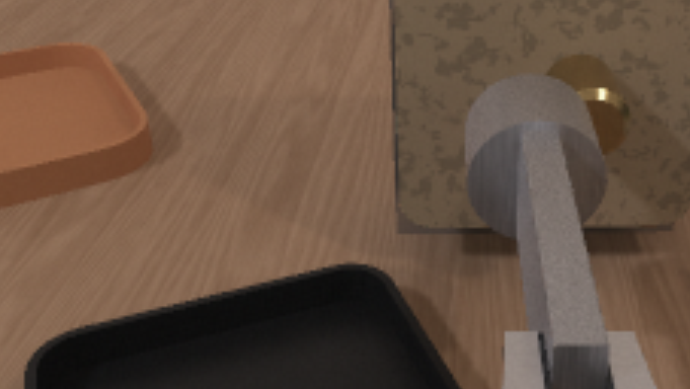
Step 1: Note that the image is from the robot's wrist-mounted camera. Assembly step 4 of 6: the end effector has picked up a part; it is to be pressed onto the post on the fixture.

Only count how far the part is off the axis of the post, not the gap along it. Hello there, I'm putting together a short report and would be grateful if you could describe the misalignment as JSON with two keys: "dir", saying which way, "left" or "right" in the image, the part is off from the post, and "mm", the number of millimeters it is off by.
{"dir": "left", "mm": 14.8}
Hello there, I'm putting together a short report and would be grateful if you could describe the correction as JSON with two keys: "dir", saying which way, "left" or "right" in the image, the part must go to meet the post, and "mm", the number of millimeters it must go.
{"dir": "right", "mm": 14.8}
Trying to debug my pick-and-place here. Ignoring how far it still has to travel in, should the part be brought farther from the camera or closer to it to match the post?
Farther
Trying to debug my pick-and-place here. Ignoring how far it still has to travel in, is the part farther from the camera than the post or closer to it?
Closer
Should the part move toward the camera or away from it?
away
